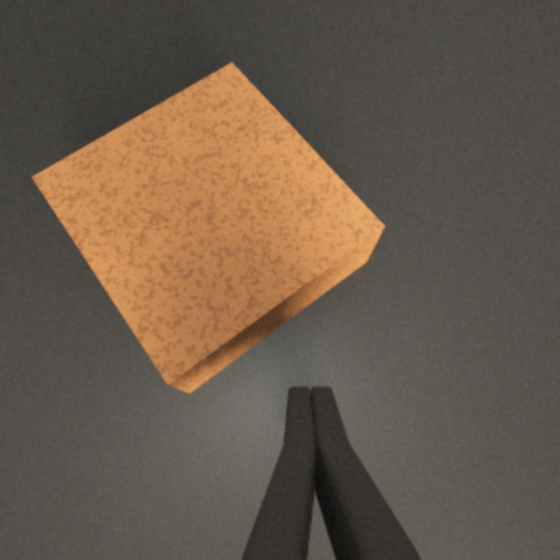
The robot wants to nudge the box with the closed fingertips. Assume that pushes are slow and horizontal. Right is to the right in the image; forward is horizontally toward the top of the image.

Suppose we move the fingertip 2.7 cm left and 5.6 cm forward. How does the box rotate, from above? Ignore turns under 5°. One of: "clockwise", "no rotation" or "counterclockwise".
no rotation
